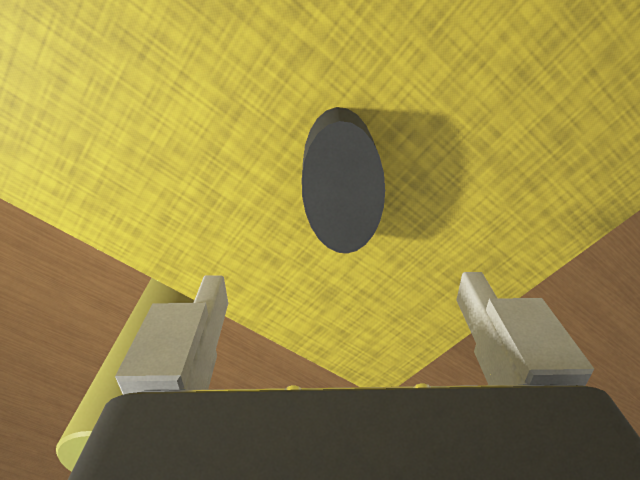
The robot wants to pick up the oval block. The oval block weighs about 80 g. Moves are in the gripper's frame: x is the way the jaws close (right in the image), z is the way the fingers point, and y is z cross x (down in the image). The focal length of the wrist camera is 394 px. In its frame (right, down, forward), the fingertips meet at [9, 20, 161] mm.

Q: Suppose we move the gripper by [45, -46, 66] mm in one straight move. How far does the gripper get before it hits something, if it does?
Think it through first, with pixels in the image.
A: Path of the gripper's tip: [342, 288] to [428, 126]
Height above the table: 107 mm to 41 mm
Nothing is in the way.
Answer: All the way

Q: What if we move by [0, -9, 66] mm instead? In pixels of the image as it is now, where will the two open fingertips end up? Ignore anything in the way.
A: [247, 198] and [424, 196]

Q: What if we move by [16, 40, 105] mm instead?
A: [286, 237] and [424, 235]

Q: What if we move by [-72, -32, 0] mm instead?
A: [16, 225] and [277, 221]

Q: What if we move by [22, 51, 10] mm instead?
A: [287, 355] and [477, 353]

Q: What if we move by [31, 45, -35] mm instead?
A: [304, 434] and [544, 430]

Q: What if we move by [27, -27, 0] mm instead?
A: [288, 233] and [542, 229]

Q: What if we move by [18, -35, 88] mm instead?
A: [281, 136] and [454, 134]

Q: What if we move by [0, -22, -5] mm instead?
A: [215, 253] and [473, 249]
